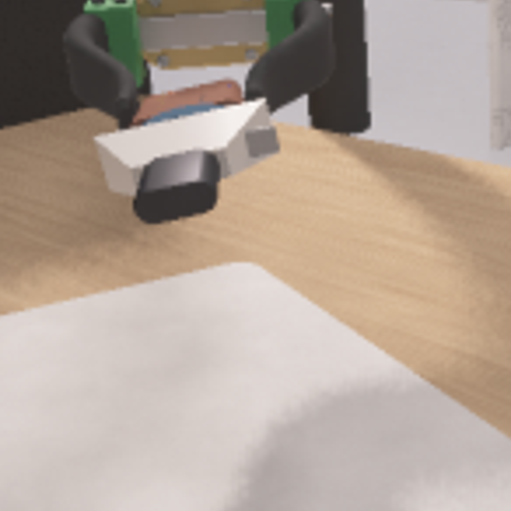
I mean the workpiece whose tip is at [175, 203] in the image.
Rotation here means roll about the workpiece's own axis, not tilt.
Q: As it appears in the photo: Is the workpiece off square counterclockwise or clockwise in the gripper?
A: counterclockwise
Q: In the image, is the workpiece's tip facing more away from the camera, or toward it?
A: toward
